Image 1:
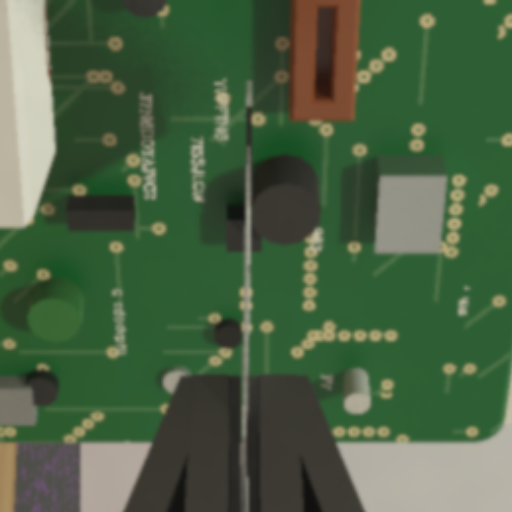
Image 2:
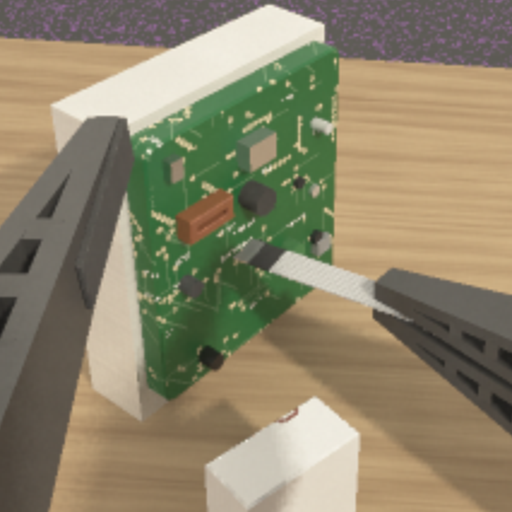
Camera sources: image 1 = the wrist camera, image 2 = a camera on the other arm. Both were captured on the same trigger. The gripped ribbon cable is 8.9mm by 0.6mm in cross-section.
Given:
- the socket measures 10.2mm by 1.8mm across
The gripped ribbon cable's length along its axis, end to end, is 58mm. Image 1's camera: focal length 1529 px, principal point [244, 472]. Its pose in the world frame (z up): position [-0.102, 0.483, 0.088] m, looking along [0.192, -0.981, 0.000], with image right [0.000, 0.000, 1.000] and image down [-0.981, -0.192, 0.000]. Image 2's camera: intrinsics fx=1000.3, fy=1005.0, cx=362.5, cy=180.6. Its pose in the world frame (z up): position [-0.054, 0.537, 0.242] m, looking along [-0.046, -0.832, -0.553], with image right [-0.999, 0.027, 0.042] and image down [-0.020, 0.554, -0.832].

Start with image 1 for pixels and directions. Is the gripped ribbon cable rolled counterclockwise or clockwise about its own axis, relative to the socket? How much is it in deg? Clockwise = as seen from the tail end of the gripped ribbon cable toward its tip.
0°
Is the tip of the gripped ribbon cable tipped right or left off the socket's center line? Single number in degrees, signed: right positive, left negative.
1
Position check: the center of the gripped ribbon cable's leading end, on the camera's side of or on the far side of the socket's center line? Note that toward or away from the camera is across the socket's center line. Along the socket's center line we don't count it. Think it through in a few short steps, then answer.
Image 1: tip at [249, 116], socket at [324, 55]
Image 2: tip at [243, 248], socket at [213, 220]
Let g be the gap along the axis, d the offset away from image 1's camera, and s the offset to the right in image 1
s ≈ -7.9 mm
In image 1 it looks 5.1 mm out along the axis: 0.43 g + 0.9 d + 0.05 s = 5.1
In image 2 it looks 9.8 mm out along the axis: 0.82 g + 0.38 d - 0.44 s = 9.8
Solving: g = 6.3 mm, d = 3.1 mm
Final answer: far side
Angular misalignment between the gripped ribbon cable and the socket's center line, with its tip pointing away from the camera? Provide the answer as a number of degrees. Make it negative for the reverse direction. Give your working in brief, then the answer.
Tip at [249, 116]
30 mm back along its center line: [246, 333]
If it were straight, that would be at [250, 280]
The difference has a component of 56.2 px away from the camera
At about 9.4 px/mm, that's 56.2 / 9.4 = 6.0 mm
Its tail end leans asin(6.0 / 30) = 12° that way, so its tip points towards the camera
Final answer: -12
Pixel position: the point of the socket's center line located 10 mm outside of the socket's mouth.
[328, 100]
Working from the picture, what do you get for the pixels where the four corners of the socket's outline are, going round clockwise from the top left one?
[317, 8], [335, 8], [331, 100], [314, 100]
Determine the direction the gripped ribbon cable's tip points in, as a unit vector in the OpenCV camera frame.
[0.01, -0.79, 0.61]
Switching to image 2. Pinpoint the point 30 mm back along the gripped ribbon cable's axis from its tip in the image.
[351, 286]
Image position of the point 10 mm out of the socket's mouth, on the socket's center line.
[243, 236]
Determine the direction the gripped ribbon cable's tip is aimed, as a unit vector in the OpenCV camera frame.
[-0.90, -0.28, 0.33]
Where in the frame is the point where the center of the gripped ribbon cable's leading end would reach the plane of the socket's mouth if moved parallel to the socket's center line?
[224, 239]
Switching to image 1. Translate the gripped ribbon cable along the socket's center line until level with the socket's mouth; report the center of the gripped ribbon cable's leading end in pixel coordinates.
[249, 87]
